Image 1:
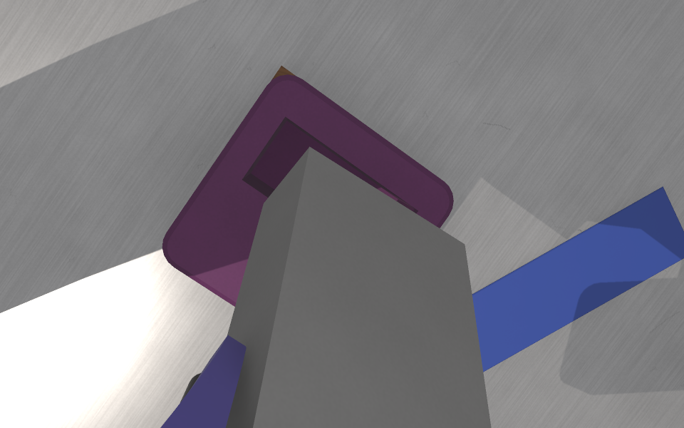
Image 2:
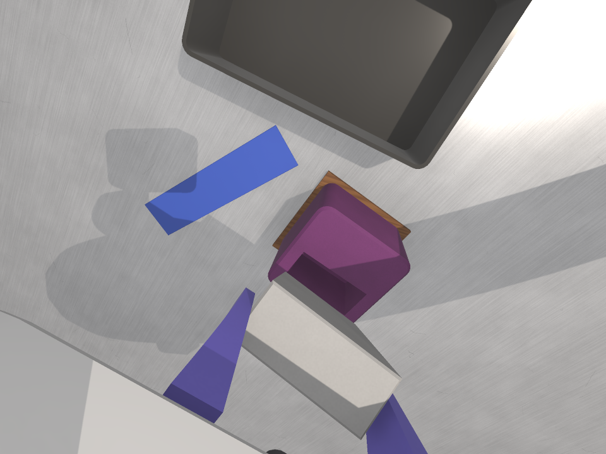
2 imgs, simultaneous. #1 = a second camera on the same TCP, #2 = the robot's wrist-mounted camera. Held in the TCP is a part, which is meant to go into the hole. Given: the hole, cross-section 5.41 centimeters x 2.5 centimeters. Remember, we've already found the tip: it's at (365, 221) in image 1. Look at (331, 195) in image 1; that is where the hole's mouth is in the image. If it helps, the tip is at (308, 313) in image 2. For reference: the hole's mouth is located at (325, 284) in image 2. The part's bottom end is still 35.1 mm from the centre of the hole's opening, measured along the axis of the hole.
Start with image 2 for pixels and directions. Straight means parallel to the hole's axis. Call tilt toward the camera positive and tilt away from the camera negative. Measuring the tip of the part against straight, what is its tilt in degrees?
-32°

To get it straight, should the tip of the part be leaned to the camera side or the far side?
Lean it 32° to the camera side.

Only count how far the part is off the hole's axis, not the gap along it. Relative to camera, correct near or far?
Far

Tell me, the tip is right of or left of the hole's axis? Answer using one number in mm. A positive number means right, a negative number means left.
-7.7

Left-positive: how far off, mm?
7.7 mm

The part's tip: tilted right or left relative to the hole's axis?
Left

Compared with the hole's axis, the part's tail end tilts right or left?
Right
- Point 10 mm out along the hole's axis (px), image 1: (333, 198)
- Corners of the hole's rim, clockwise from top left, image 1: (285, 116), (418, 210), (375, 271), (241, 179)
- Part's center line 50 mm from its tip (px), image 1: (357, 372)
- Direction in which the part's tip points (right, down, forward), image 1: [0.07, -0.62, 0.78]
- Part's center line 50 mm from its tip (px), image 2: (311, 332)
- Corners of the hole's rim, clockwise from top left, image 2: (303, 251), (366, 294), (344, 315), (284, 275)
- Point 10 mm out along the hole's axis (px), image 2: (324, 293)
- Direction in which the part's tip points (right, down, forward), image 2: [-0.01, 0.11, 0.99]
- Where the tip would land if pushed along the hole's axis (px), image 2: (314, 279)
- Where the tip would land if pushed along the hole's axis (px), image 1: (353, 207)

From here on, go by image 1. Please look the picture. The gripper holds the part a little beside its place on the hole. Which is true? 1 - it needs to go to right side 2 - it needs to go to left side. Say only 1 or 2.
2
